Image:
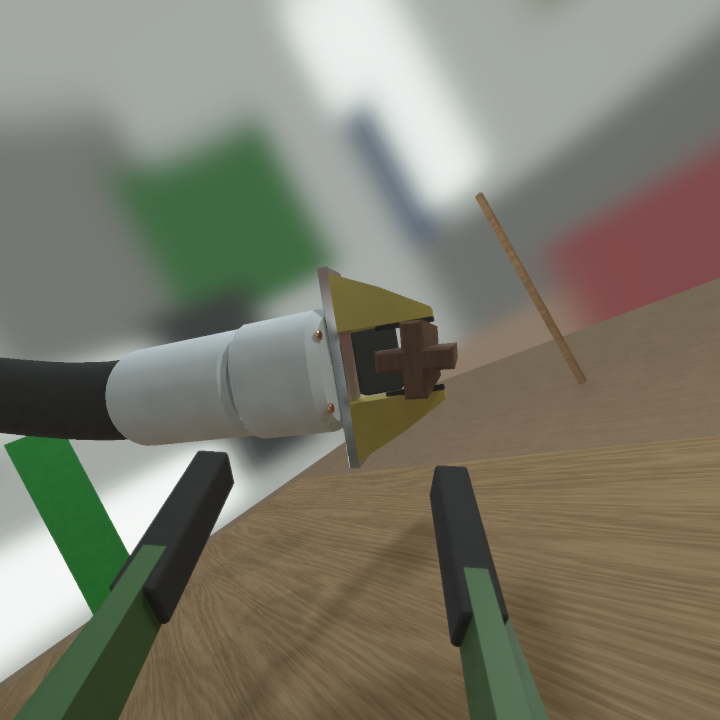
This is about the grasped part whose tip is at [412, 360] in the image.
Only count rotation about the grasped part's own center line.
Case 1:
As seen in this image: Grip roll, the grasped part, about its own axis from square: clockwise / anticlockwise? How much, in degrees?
5° clockwise
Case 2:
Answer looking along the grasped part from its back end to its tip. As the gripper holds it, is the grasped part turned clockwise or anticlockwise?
anticlockwise
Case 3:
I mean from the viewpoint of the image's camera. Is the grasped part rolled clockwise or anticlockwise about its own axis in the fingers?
clockwise
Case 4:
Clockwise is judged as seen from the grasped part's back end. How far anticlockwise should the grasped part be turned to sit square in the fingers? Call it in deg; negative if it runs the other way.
-5
